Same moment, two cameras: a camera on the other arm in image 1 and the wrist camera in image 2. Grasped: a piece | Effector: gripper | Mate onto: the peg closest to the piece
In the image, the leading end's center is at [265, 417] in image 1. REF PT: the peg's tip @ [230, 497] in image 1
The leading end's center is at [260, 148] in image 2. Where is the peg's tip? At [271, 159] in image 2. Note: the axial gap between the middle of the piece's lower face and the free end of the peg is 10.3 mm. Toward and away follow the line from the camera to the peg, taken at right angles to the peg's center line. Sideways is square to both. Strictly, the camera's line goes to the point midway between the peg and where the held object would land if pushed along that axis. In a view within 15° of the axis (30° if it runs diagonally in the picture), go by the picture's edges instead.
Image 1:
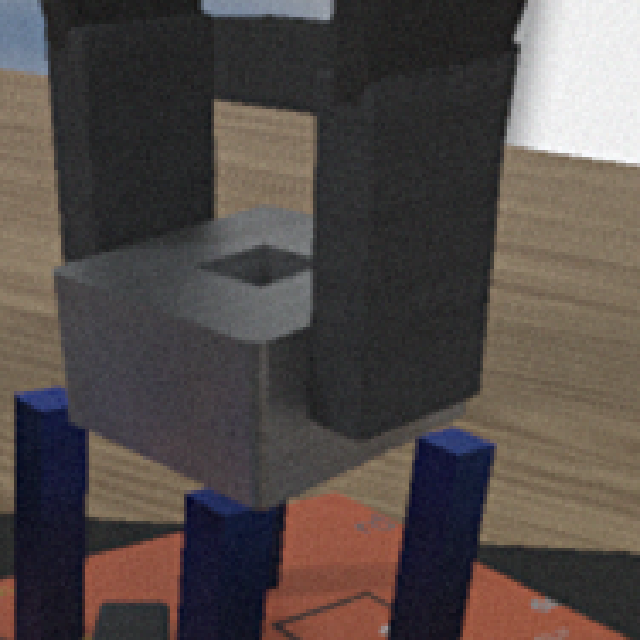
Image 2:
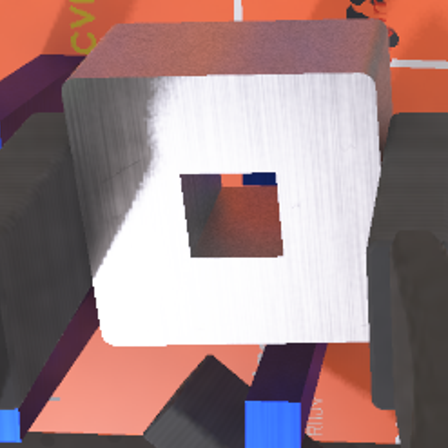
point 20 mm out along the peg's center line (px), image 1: [242, 347]
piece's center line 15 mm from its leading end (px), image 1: [263, 304]
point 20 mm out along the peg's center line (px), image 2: [247, 205]
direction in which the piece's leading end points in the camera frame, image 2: [0.01, -0.40, 0.92]
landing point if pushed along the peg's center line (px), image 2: [271, 127]
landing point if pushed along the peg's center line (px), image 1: [259, 490]
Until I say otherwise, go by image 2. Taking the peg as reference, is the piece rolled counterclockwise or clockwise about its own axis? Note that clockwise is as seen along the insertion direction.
counterclockwise
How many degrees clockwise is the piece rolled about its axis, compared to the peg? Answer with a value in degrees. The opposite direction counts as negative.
-3.5
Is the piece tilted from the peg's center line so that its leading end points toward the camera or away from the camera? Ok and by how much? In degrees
toward, 7.1°
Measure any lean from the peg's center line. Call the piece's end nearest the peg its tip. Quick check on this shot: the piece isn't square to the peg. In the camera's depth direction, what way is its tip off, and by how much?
Toward the camera, 7.1°
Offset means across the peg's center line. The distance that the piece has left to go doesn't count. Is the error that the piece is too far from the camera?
No
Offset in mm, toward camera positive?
4 mm
